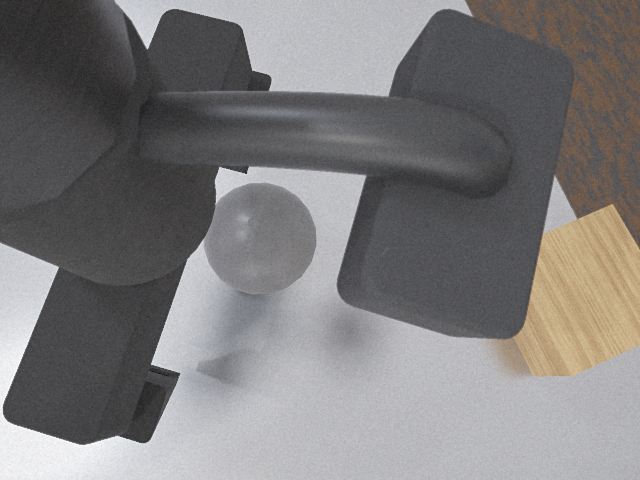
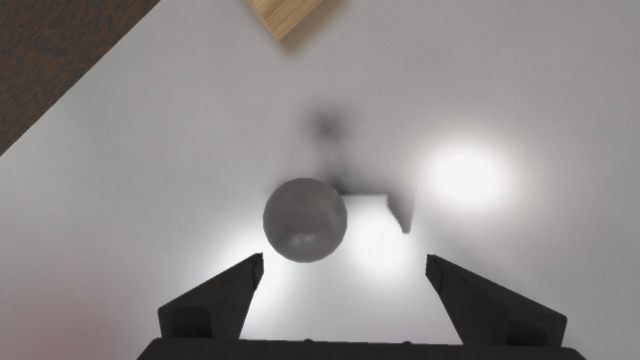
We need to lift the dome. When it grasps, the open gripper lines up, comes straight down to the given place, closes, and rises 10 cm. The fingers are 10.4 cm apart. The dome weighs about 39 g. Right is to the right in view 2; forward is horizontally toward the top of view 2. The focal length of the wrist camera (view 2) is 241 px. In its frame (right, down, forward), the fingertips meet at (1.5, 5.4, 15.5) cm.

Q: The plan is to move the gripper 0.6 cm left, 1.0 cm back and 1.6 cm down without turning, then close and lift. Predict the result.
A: A finger catches its edge, and pushes it aside.

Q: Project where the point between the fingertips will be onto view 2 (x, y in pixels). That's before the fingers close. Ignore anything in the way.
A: (333, 263)

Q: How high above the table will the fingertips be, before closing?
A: 1.3 cm
